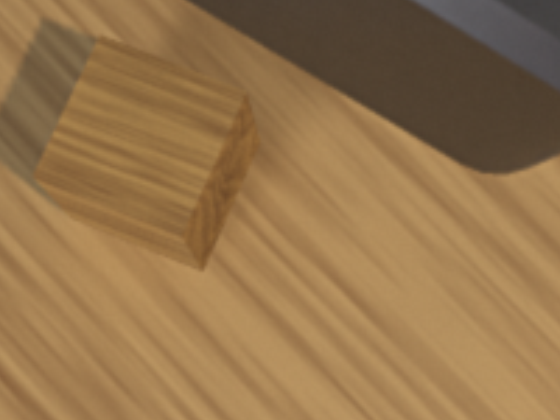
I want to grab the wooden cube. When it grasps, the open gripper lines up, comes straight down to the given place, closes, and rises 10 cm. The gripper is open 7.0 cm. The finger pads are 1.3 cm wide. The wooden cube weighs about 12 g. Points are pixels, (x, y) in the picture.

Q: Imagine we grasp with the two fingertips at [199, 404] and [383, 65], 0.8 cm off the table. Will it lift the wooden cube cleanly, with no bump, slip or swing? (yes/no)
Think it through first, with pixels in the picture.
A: Way in: clear.
Between the pads: nothing. They close 0.6 cm to the side of it.
Answer: no
